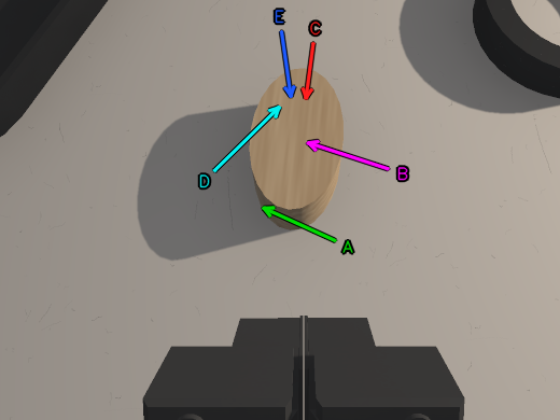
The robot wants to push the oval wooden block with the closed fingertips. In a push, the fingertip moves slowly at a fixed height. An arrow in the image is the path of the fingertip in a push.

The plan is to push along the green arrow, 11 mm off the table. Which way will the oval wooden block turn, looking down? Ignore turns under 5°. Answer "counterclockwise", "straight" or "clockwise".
clockwise
